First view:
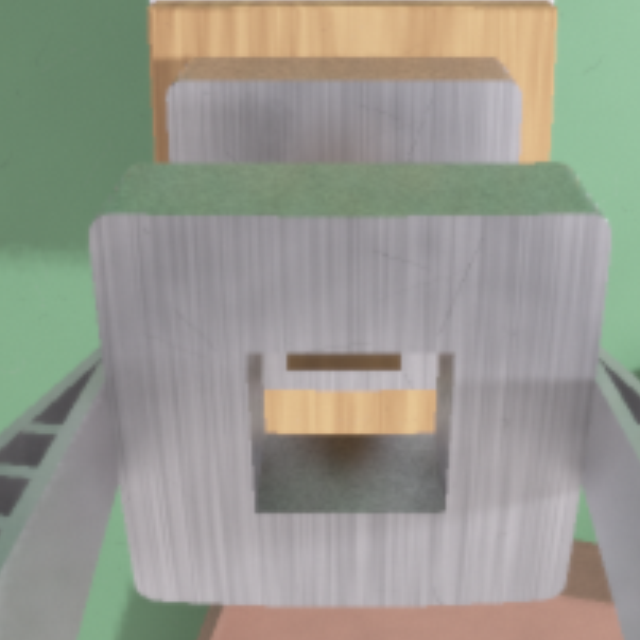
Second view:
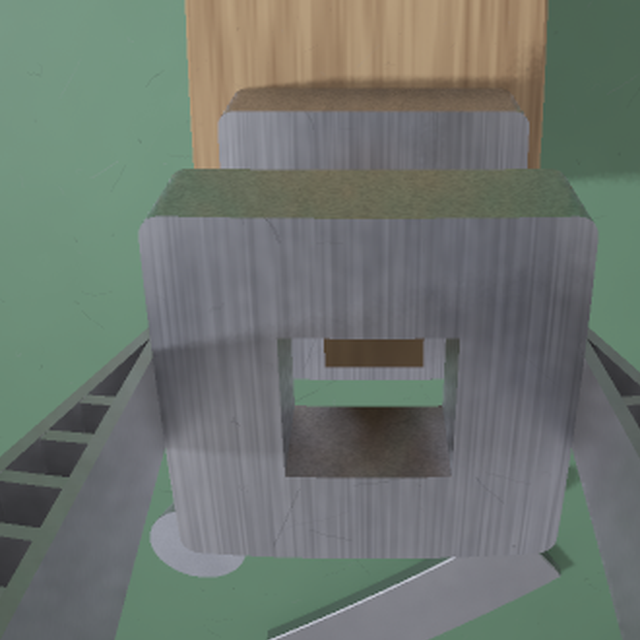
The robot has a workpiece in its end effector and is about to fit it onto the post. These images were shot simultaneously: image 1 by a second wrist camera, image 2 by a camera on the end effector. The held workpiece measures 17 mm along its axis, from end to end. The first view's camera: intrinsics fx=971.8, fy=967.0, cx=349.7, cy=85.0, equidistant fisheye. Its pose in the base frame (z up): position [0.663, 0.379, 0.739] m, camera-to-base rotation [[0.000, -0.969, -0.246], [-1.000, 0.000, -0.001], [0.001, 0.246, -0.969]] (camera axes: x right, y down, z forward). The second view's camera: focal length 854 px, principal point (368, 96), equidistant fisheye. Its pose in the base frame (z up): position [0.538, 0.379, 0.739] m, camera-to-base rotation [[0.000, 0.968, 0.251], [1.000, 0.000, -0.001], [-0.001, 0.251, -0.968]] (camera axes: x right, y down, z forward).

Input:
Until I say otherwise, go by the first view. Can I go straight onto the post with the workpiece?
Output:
Yes. It's lined up and straight, so slide it straight on.
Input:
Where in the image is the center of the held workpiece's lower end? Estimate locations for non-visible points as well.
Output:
(350, 362)
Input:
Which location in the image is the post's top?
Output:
(343, 322)
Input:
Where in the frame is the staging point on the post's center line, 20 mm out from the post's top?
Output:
(342, 404)
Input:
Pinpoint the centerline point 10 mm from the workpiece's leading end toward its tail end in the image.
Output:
(350, 406)
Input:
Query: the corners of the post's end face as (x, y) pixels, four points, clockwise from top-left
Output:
(284, 269), (403, 269), (400, 370), (287, 370)
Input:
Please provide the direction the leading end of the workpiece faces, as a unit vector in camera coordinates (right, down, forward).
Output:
[0.00, -0.24, 0.97]
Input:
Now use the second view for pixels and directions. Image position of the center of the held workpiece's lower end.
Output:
(368, 344)
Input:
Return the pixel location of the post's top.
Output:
(374, 325)
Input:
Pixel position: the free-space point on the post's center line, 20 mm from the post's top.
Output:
(374, 401)
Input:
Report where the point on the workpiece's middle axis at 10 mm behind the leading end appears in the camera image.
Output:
(368, 383)
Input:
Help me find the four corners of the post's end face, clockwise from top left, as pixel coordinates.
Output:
(322, 280), (426, 280), (423, 367), (324, 367)
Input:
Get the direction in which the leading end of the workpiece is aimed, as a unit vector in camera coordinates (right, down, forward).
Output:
[0.00, -0.25, 0.97]
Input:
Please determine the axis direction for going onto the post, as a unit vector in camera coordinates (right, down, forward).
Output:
[0.00, -0.25, 0.97]
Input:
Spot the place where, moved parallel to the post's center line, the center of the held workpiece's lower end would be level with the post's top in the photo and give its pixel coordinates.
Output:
(368, 316)
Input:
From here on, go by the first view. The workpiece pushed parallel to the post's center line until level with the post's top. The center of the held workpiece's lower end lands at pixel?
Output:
(350, 331)
